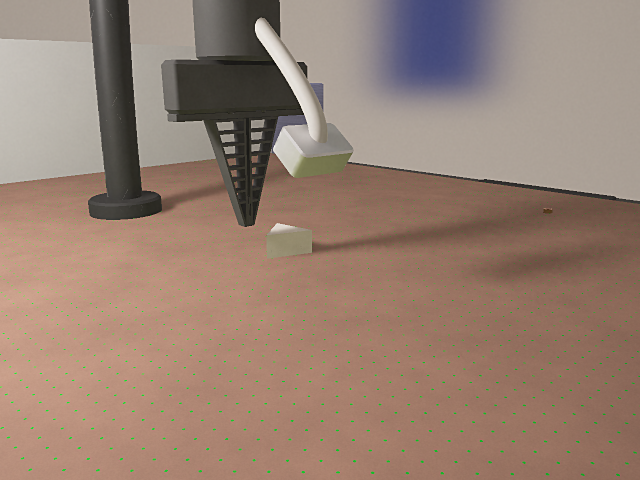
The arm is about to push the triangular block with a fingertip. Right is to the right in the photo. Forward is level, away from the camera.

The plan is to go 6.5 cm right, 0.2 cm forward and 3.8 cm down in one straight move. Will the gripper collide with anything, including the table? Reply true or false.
true
